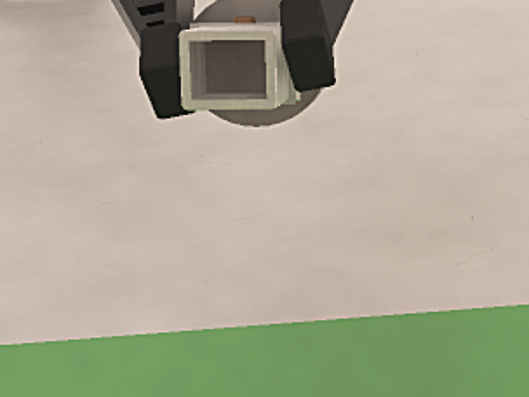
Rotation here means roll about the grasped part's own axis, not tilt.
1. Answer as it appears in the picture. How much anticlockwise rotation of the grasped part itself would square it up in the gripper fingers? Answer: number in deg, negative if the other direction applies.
10.5
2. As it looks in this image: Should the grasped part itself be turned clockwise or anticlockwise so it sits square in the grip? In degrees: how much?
anticlockwise, 10.5 degrees
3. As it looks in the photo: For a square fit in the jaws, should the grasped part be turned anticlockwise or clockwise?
anticlockwise
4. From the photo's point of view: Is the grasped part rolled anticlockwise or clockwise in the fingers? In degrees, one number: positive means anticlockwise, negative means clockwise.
-10.5
